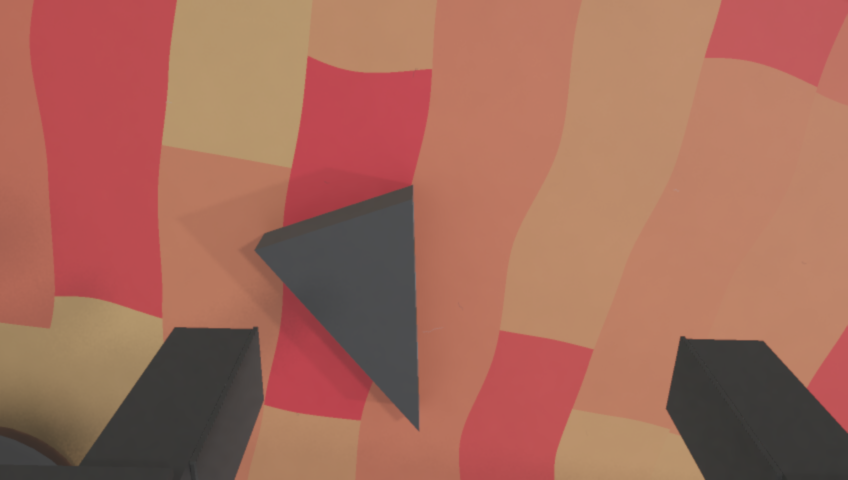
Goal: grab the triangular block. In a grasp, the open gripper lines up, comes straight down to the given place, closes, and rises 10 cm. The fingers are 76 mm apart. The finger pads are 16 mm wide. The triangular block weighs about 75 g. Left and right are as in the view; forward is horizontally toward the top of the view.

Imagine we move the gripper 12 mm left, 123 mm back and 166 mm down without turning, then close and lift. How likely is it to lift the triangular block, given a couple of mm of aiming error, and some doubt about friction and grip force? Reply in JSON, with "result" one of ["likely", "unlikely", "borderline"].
{"result": "likely"}

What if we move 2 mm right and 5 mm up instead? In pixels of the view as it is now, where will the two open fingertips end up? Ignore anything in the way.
[267, 380] and [694, 389]

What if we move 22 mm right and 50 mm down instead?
[390, 255] and [688, 262]

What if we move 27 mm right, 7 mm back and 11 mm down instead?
[407, 364] and [776, 372]

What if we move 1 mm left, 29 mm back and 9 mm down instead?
[278, 456] and [632, 464]

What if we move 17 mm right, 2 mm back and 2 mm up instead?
[352, 376] and [766, 386]

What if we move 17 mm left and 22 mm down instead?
[207, 307] and [560, 315]
